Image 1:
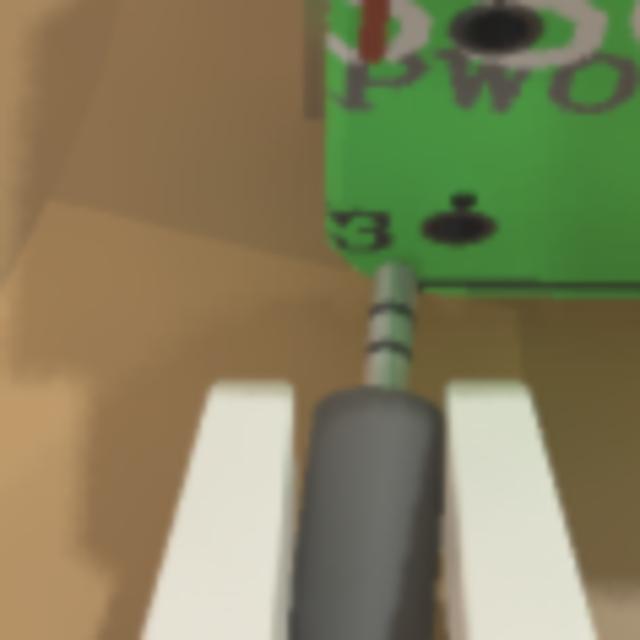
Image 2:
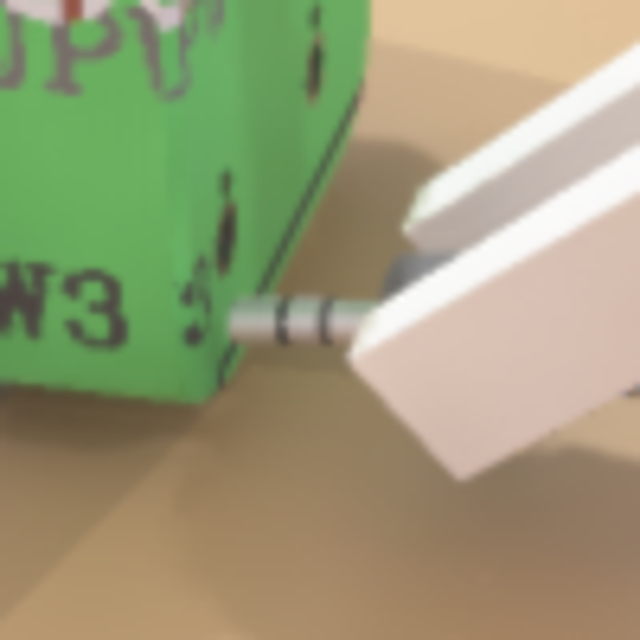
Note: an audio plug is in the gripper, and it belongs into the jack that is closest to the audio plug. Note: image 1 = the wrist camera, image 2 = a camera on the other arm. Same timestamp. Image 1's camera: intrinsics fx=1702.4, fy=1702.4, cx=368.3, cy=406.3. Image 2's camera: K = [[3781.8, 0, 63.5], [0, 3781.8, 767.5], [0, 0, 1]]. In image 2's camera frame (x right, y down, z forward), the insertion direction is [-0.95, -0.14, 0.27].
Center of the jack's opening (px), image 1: [458, 227]
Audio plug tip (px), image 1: [397, 271]
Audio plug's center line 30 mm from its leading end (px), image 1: [360, 619]
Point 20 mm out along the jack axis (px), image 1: [463, 474]
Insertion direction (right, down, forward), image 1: [0.00, -0.93, 0.36]
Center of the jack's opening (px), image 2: [225, 239]
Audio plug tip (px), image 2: [232, 321]
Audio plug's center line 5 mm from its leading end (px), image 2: [293, 322]
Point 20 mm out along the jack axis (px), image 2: [482, 267]
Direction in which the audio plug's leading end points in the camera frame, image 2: [-0.89, -0.06, 0.45]
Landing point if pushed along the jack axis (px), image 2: [212, 319]
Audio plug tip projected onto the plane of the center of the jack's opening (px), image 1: [397, 252]

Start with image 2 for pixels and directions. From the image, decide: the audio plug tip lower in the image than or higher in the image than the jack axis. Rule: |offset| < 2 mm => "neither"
Lower

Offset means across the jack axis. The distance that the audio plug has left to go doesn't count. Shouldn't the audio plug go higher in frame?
Yes

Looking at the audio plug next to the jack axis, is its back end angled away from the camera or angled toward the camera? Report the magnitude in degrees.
Toward, 11°

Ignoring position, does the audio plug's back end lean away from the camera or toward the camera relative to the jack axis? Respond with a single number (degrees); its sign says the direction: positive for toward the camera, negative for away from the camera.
11

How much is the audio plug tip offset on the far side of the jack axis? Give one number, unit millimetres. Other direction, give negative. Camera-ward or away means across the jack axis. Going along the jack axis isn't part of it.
-1.4

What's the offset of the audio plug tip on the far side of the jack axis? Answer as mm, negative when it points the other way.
-1.4

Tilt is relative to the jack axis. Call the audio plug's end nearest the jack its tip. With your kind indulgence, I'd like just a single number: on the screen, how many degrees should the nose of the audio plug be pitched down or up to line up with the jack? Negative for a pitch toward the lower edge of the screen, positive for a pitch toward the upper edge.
+5°

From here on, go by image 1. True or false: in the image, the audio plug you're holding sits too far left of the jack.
True

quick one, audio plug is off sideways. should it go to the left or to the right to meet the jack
to the right

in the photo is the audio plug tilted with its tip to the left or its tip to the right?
right

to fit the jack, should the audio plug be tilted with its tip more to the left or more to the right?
left

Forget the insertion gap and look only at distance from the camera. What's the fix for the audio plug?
Move it toward the camera.

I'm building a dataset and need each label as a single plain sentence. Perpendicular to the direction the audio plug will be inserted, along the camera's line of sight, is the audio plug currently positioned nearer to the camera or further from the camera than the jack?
It is positioned further from the camera.
